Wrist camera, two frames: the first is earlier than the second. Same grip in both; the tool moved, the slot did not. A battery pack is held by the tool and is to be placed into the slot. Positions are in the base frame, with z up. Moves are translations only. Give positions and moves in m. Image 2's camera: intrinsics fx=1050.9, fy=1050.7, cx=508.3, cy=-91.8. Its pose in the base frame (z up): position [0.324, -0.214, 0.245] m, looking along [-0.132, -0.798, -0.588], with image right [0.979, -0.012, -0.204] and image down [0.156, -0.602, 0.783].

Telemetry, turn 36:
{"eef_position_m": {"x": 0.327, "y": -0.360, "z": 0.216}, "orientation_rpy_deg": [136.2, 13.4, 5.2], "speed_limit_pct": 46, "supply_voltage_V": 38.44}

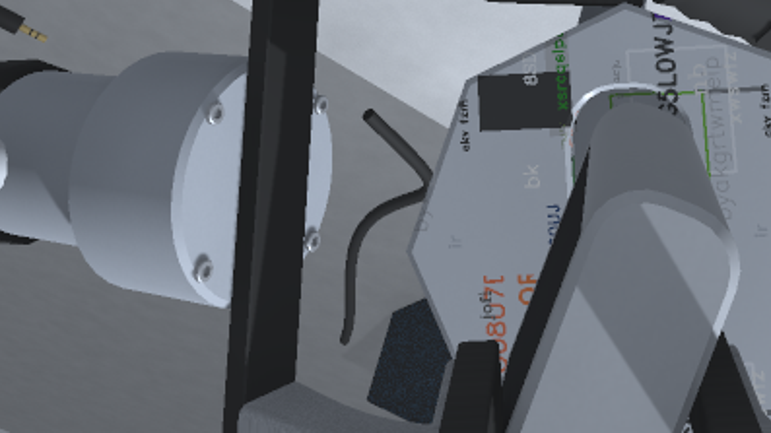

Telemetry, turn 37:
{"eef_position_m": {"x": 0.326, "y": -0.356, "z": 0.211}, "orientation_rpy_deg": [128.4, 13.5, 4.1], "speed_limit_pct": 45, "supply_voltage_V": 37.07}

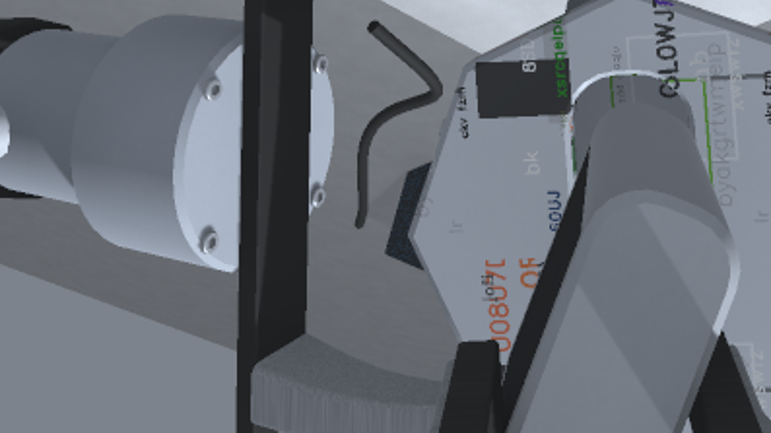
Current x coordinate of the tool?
0.326 m
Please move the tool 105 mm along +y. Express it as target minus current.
{"x": 0.000, "y": 0.105, "z": 0.000}
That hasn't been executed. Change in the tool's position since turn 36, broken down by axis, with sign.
{"x": -0.001, "y": 0.004, "z": -0.005}
